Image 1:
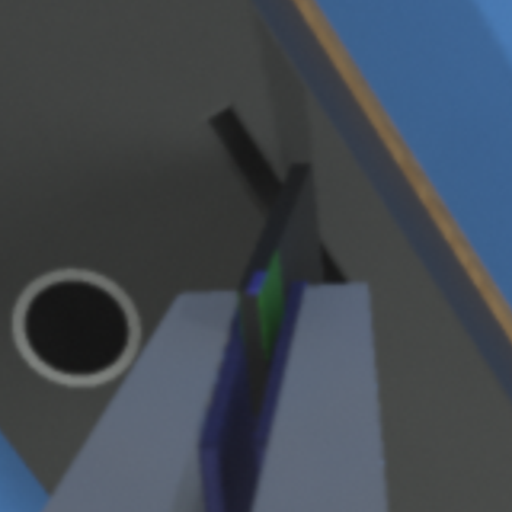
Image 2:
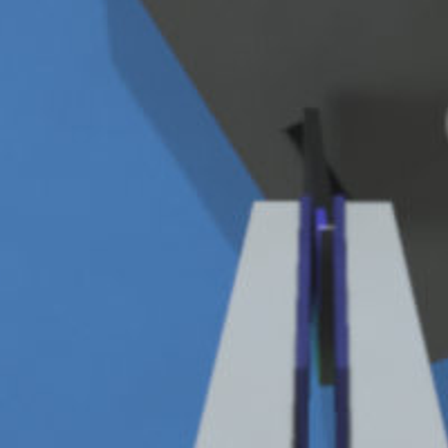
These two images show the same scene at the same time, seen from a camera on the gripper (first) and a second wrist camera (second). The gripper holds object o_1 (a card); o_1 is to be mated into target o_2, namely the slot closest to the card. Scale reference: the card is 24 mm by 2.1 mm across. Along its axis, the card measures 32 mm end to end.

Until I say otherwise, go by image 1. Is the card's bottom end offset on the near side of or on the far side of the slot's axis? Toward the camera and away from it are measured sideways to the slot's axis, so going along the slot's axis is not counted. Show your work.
Image 1: leading end at [313, 270], slot at [282, 211]
Image 2: leading end at [310, 180], slot at [332, 192]
Let g be the gap along the axis, d the offset away from image 1's camera, and s the offset to the right in image 1
s ≈ 4.7 mm
In image 1 it looks 5.0 mm out along the axis: 0.36 g + 0.93 d - 0.03 s = 5.0
In image 2 it looks -1.8 mm out along the axis: 0.53 g - 0.79 d - 0.31 s = -1.8
Solving: g = 4.8 mm, d = 3.7 mm
Answer: far side
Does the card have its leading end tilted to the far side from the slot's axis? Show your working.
If it were straight, the card would be seen about 22° from end-on
It's seen about 25° from end-on
Its tail end leans 25 - 22 = 3° to the far side, so its leading end points to the near side
Answer: no
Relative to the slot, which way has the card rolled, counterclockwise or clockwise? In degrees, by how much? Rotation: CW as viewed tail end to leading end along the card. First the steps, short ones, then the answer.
Across its leading end, its midline runs from [303, 271] to [323, 270]
Matched to the slot, that would run from [304, 275] to [321, 266]
So it's rolled about 27° clockwise
Answer: 27° clockwise
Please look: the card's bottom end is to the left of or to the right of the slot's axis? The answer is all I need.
right
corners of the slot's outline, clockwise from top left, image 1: [205, 121], [229, 107], [356, 299], [333, 312]
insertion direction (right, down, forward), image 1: [-0.01, -0.35, 0.94]
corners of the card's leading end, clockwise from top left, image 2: [303, 107], [318, 106], [318, 250], [304, 251]
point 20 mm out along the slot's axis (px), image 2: [335, 270]
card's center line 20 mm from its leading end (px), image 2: [320, 256]
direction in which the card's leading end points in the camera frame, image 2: [-0.07, -0.44, 0.90]
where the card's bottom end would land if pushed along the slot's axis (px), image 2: [310, 163]
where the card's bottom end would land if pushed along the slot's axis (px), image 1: [317, 254]
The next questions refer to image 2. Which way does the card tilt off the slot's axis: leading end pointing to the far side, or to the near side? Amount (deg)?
1° to the far side
